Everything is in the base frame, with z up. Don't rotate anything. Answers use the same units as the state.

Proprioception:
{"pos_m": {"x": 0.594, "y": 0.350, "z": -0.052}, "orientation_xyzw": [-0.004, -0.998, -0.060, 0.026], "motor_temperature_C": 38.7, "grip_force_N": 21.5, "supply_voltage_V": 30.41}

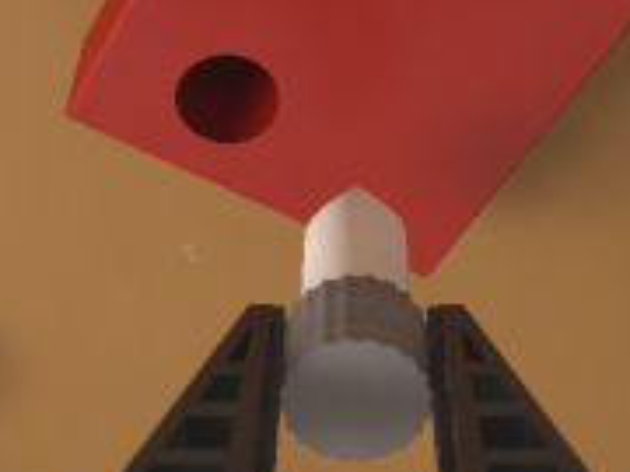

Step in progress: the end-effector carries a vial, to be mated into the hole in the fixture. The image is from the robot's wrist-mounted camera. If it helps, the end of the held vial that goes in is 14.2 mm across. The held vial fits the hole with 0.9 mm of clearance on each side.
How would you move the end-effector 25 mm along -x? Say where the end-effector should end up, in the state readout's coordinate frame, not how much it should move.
{"x": 0.569, "y": 0.350, "z": -0.052}
